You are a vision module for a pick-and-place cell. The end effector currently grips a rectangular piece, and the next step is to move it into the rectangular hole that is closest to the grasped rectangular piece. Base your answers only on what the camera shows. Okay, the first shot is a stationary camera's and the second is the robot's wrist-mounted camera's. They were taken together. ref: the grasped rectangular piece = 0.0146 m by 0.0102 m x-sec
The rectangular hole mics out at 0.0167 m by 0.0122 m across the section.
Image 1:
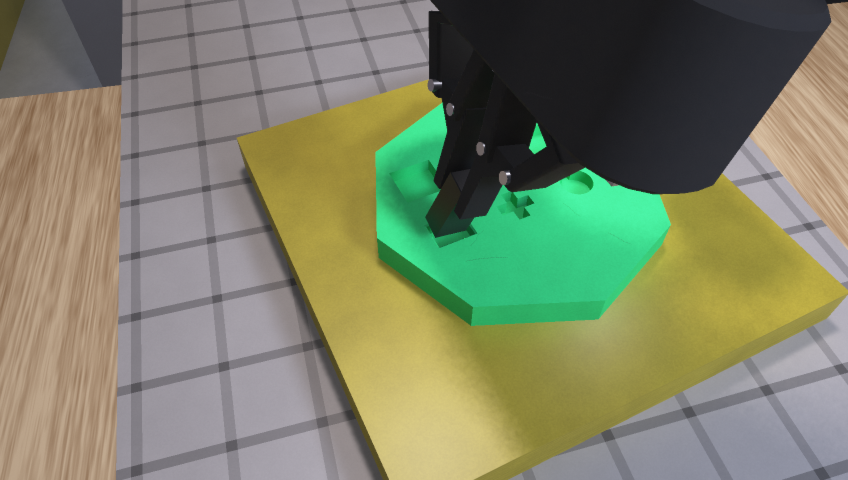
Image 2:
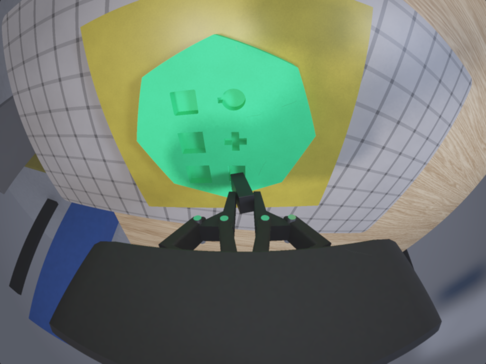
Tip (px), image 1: (445, 224)
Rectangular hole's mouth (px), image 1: (450, 229)
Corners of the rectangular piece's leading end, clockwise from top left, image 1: (424, 217), (455, 210), (465, 231), (434, 238)
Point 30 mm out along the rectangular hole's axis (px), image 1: (453, 178)
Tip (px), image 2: (237, 180)
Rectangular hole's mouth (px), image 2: (237, 174)
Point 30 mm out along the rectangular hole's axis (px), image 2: (236, 203)
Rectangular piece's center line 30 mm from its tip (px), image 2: (246, 203)
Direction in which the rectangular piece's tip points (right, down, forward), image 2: [-0.23, -0.52, 0.83]
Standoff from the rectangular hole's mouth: 5 mm
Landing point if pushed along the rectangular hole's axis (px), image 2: (237, 176)
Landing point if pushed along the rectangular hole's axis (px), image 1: (444, 231)
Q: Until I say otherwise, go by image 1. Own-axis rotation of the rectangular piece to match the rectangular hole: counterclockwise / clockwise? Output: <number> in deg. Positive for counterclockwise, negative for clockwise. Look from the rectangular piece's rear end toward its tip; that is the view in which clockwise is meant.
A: 0
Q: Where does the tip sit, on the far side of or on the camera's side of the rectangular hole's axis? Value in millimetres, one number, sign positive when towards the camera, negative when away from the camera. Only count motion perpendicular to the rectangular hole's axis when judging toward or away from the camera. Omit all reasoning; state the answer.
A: +1
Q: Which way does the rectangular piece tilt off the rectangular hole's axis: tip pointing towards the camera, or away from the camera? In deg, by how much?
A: Away, 6°
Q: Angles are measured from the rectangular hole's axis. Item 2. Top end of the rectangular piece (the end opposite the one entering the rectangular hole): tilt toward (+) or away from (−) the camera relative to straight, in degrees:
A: 6°
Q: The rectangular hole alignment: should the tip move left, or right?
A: Right
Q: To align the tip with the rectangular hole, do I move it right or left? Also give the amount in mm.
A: Right, 2 mm
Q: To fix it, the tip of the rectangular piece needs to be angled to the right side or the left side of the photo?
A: It needs to be angled to the right side.
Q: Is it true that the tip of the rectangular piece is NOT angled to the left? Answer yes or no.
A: no
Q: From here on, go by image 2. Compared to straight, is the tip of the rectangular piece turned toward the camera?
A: No
